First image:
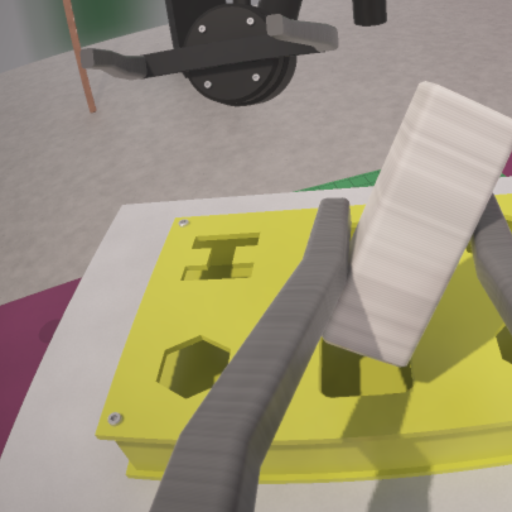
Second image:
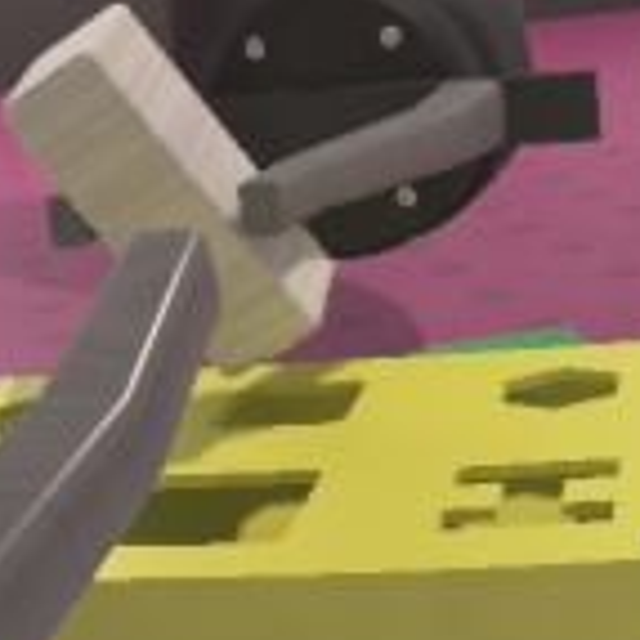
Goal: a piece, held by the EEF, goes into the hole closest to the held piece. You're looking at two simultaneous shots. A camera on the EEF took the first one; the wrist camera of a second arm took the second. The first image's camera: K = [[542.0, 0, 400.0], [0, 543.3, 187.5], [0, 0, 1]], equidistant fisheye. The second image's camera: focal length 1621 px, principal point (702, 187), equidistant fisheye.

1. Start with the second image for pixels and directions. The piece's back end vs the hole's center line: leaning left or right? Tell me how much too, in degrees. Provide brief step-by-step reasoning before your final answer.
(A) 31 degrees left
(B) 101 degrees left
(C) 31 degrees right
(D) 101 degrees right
Tip at (283, 323)
50 mm back along its center line: (114, 124)
If it were straight, that would be at (250, 60)
The difference has a component of 140.7 px left
At about 5.45 px/mm, that's 140.7 / 5.45 = 25.8 mm
Its back end leans asin(25.8 / 50) = 31° that way, so its tip points right
Answer: A
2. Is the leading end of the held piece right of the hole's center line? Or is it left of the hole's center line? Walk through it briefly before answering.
Tip at (283, 323), hole at (289, 403)
Gap along the axis ≈ 14.4 mm
Pushed straight in, it lands at (293, 396)
Its miss has a component of 5.2 px right
Scale that way ≈ 5.22 px/mm
Offset = 5.2 / 5.22 = 1.0 mm
Answer: right
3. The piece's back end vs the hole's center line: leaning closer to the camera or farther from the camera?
closer
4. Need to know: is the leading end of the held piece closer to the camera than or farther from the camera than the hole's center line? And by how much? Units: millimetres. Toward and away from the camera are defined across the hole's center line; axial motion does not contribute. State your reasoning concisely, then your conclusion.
The second image: tip at (283, 323), hole at (289, 403)
The first image: tip at (362, 335), hole at (365, 358)
Let g be the gap along the axis, d the offset away from the second image's camera, and s the offset to the right in the second image
s ≈ 1.0 mm
In the second image it looks 14.9 mm out along the axis: 0.96 g + 0.29 d = 14.9
In the first image it looks 6.2 mm out along the axis: 0.65 g - 0.74 d - 0.18 s = 6.2
Solving: g = 14.3 mm, d = 4.0 mm
Answer: farther, 4.0 mm
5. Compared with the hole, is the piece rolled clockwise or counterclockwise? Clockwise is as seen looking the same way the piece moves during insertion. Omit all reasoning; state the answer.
clockwise
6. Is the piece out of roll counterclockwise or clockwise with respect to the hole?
clockwise
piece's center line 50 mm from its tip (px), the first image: (441, 162)
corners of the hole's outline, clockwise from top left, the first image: (321, 329), (405, 323), (414, 390), (320, 397)
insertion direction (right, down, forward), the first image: [0.03, 0.85, 0.53]
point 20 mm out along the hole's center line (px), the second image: (274, 300)
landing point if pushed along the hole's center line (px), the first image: (366, 369)
